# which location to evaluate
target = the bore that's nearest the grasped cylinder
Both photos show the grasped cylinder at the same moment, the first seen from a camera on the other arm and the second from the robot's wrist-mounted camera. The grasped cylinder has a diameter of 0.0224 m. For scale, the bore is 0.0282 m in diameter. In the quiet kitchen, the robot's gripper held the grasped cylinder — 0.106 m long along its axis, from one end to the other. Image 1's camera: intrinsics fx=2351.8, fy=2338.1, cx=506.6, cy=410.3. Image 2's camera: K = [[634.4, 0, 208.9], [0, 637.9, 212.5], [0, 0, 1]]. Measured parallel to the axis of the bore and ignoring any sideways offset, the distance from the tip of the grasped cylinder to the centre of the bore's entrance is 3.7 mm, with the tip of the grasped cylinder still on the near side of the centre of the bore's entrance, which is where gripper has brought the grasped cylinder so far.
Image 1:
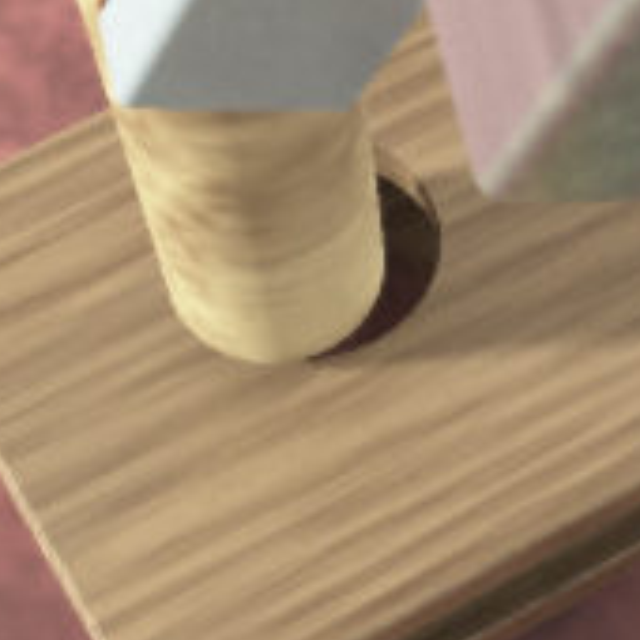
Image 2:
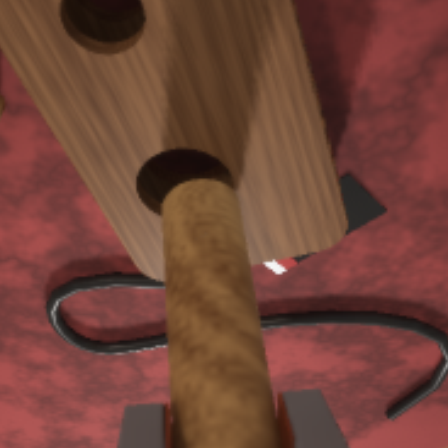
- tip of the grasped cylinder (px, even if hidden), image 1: [276, 268]
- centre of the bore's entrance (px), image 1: [308, 243]
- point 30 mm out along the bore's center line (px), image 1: [278, 77]
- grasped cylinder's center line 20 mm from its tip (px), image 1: [257, 178]
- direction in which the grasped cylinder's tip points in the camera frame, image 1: [0.00, 0.38, 0.93]
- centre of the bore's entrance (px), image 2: [184, 187]
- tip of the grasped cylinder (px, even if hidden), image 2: [200, 205]
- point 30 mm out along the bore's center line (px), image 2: [180, 266]
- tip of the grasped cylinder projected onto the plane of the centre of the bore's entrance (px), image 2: [200, 197]
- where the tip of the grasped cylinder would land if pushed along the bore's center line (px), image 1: [280, 286]

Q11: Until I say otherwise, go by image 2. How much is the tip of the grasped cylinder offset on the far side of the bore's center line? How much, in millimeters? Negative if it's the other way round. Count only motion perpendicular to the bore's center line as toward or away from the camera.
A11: 4

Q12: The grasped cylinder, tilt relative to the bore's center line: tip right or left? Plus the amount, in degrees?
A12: 6° left

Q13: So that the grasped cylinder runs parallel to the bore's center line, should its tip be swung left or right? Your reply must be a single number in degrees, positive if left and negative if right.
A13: -6
